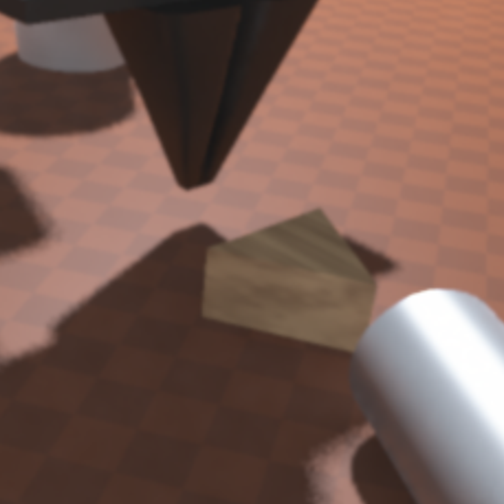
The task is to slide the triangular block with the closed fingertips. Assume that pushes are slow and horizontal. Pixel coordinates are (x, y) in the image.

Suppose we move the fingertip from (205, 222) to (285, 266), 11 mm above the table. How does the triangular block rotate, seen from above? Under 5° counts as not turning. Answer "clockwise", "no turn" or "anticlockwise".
no turn
